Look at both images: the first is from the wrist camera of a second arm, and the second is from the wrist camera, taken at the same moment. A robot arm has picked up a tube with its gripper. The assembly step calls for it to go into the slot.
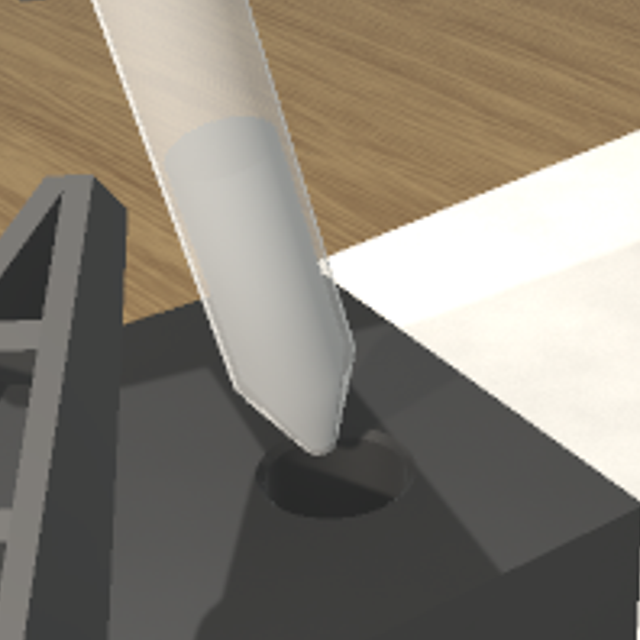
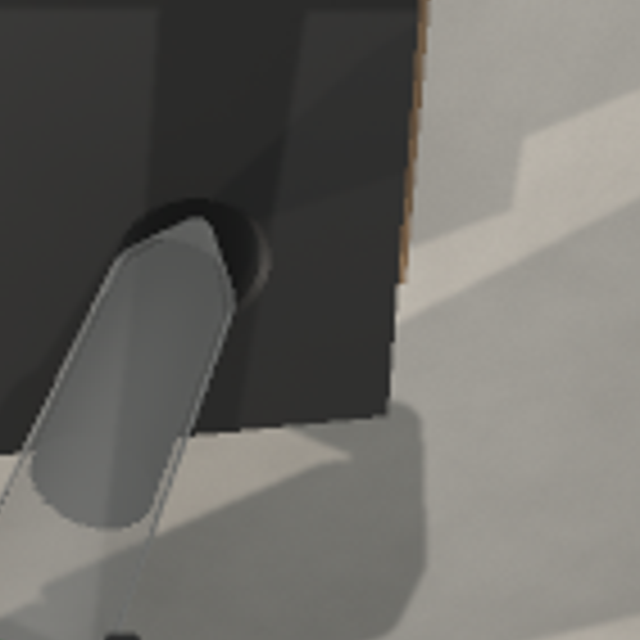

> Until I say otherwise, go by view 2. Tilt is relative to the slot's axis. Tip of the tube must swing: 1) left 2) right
1
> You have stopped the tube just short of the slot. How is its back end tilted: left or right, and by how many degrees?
Left, 15°
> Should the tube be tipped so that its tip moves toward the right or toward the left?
Its tip should move toward the left.
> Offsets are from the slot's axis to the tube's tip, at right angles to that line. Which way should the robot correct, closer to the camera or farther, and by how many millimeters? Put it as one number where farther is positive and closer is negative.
+6.3 mm
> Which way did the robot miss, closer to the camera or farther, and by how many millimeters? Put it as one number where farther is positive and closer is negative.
-6.3 mm
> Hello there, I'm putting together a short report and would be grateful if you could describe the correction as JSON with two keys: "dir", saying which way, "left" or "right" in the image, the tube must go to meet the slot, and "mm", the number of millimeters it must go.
{"dir": "left", "mm": 0.9}
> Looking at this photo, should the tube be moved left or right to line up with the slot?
It should be moved left.
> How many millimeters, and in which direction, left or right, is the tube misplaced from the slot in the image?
0.9 mm, right
